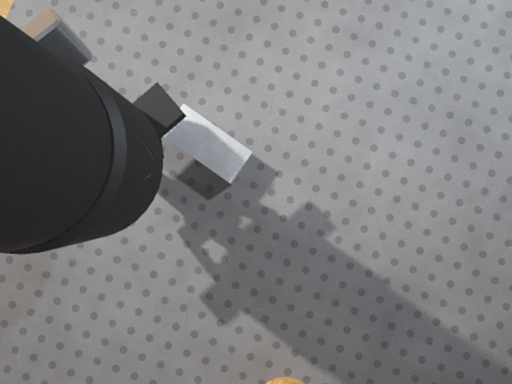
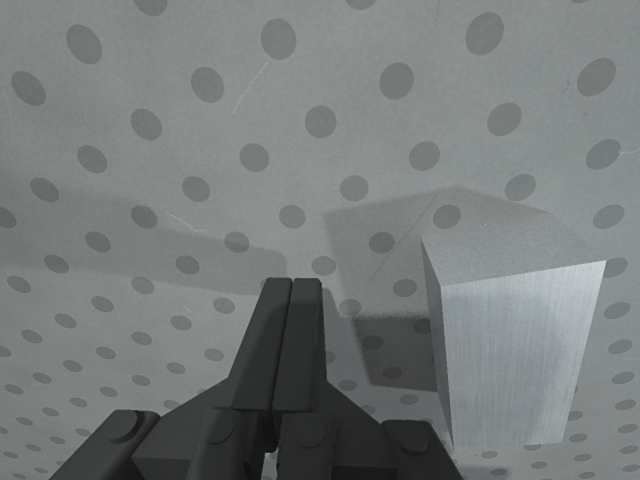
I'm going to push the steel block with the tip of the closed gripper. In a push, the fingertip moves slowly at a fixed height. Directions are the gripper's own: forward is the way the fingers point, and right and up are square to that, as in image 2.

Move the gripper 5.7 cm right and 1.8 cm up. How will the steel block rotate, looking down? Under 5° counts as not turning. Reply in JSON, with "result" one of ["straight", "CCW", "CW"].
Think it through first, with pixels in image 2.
The push goes from (294, 299) to (542, 246).
In image 2, it goes mostly right.
The center of mass is at (496, 346). Projected to the push's height, it's at (492, 340).
The push's line passes above the center of mass.
Pushing right, above the center of mass, turns it clockwise.
Answer: {"result": "CW"}
